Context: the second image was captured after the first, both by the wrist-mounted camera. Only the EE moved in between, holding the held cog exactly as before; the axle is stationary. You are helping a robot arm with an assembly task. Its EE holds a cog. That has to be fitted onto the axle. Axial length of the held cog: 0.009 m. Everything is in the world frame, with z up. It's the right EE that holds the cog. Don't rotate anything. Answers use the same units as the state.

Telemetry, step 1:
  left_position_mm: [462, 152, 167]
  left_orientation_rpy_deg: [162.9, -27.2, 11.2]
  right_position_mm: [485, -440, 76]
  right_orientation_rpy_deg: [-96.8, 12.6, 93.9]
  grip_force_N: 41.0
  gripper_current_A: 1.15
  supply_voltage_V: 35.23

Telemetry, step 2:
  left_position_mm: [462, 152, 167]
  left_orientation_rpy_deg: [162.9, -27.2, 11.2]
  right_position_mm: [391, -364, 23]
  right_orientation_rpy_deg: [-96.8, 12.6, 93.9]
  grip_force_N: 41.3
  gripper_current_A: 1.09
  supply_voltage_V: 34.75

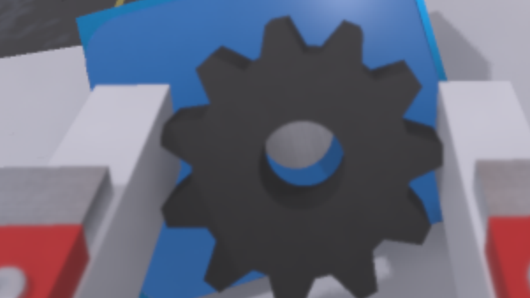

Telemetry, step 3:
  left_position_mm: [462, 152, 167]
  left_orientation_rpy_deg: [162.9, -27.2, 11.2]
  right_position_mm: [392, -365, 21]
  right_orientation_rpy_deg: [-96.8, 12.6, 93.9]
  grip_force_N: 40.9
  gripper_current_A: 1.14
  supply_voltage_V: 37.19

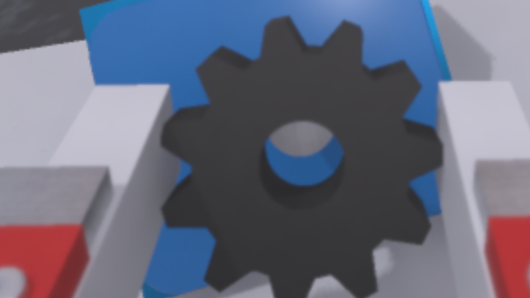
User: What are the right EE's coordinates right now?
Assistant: [392, -365, 21]

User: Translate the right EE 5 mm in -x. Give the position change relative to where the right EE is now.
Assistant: [-5, 0, 0]

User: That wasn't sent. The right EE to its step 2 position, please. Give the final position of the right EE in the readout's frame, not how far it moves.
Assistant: [391, -364, 23]

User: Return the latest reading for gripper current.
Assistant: 1.14 A
